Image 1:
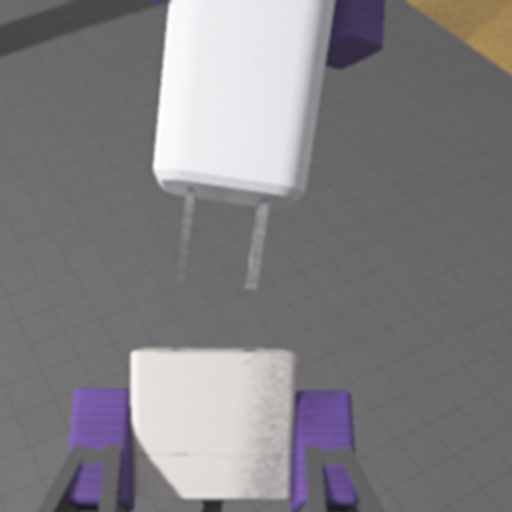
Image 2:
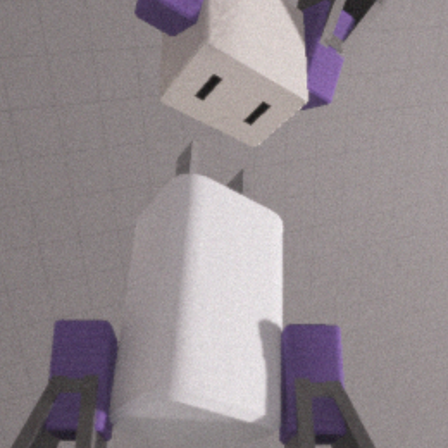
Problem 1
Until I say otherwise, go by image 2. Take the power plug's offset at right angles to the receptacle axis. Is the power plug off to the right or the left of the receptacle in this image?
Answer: The left

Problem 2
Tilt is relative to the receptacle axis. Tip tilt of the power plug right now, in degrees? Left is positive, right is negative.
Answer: -3°

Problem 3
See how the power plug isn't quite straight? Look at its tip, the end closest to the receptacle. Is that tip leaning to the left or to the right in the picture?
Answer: Right

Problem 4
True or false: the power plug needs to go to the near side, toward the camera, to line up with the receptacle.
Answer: True

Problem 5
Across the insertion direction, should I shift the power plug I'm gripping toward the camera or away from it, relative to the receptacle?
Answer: I should shift it toward the camera.

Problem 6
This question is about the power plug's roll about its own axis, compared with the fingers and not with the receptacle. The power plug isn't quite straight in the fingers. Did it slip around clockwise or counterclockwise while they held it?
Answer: It slipped around clockwise, 32 degrees.

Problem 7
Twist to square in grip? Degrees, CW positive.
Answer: -32°

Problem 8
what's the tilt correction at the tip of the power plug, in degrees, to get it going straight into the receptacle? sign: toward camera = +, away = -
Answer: +8°
